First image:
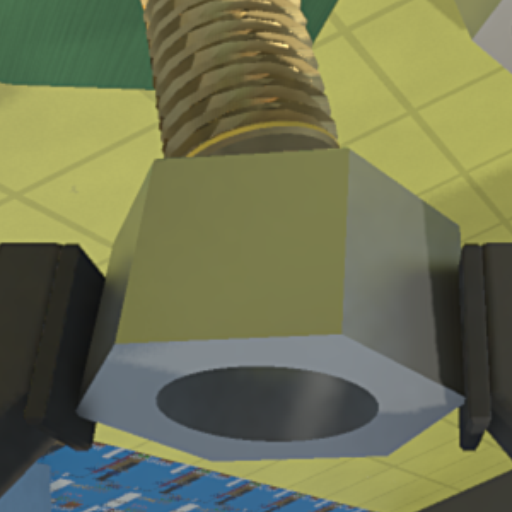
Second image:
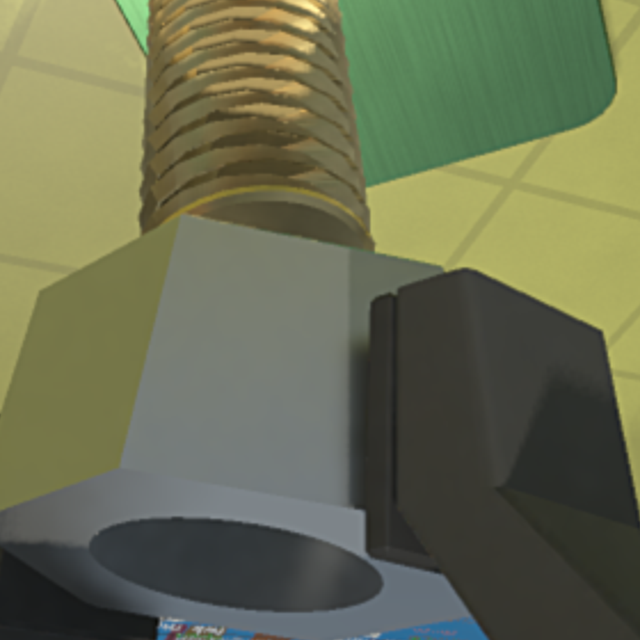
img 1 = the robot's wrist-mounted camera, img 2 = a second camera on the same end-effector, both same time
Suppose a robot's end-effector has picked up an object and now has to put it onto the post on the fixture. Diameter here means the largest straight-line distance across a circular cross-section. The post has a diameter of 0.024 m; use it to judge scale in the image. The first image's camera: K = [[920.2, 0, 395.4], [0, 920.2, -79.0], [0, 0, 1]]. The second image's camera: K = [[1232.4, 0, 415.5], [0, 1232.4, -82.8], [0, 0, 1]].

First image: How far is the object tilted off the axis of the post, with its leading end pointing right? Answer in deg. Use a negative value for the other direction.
16
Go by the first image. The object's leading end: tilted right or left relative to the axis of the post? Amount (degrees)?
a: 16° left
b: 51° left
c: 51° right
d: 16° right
d
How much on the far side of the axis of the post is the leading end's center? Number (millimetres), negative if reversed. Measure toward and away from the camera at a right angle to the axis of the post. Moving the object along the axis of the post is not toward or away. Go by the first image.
0.1
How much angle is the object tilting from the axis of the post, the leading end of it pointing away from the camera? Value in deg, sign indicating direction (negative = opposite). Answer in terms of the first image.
1
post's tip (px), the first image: [258, 181]
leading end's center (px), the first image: [284, 232]
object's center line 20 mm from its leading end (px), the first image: [268, 403]
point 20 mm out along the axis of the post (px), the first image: [289, 331]
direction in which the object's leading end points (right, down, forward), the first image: [0.00, -0.70, 0.71]
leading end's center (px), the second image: [276, 333]
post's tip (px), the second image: [258, 274]
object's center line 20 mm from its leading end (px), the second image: [237, 563]
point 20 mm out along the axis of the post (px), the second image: [268, 463]
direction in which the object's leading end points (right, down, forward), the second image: [0.09, -0.72, 0.69]
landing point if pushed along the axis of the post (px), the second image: [272, 265]
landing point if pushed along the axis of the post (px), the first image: [272, 178]
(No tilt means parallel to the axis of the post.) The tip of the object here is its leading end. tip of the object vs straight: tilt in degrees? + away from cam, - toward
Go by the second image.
-10°
